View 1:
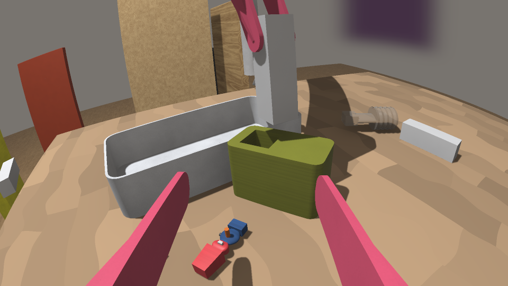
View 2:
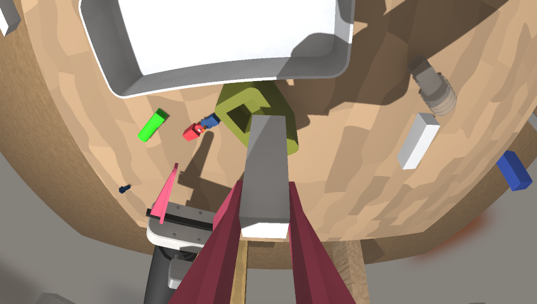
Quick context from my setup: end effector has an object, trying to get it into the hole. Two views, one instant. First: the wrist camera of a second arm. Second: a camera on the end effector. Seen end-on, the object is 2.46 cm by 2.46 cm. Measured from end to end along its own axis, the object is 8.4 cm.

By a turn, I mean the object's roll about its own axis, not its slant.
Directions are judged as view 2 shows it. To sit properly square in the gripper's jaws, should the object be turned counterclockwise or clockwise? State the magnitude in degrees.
0°
